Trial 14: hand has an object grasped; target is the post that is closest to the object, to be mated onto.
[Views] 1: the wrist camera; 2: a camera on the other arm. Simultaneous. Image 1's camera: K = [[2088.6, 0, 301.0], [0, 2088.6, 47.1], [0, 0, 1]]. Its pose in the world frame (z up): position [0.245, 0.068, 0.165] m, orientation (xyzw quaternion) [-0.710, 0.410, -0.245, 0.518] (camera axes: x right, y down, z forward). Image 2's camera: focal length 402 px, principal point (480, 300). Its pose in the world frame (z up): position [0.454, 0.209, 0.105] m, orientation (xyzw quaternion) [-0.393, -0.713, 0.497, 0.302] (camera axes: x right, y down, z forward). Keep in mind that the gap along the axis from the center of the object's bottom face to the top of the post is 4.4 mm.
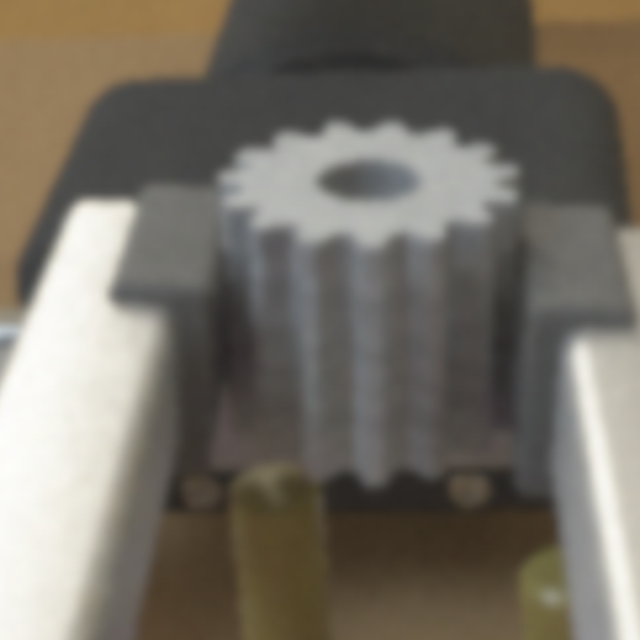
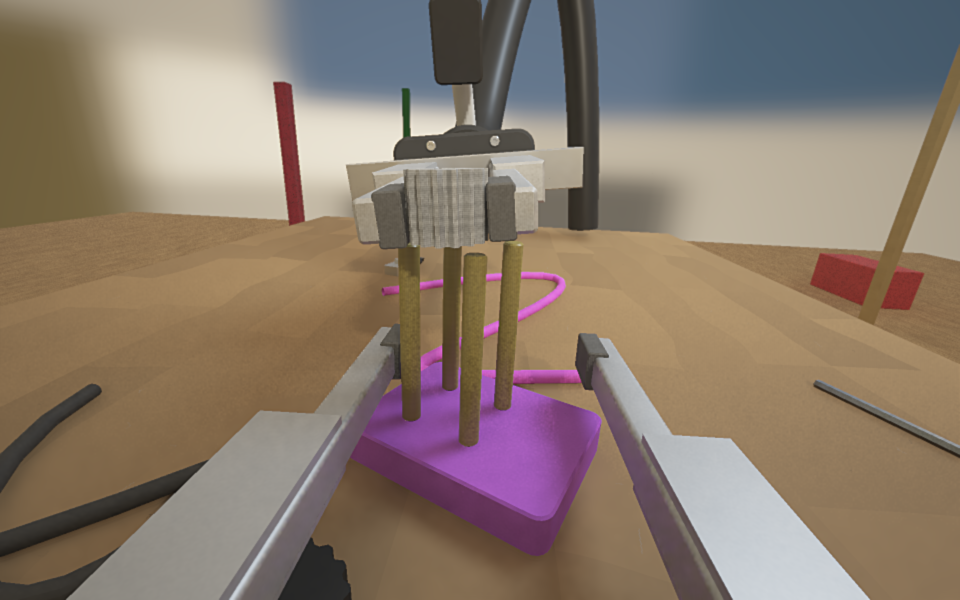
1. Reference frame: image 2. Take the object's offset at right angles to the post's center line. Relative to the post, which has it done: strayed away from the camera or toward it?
toward
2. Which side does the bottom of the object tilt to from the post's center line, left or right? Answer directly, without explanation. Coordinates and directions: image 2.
Right
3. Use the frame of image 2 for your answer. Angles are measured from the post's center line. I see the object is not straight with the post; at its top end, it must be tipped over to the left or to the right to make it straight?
It must be tipped to the right.
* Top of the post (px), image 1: (274, 484)
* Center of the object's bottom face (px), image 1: (371, 406)
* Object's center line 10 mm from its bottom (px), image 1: (370, 289)
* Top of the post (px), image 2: (475, 254)
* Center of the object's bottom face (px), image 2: (448, 240)
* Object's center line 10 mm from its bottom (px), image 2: (447, 203)
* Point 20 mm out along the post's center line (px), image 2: (478, 182)
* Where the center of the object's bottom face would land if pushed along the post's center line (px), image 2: (448, 255)
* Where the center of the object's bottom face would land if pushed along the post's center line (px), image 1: (375, 456)
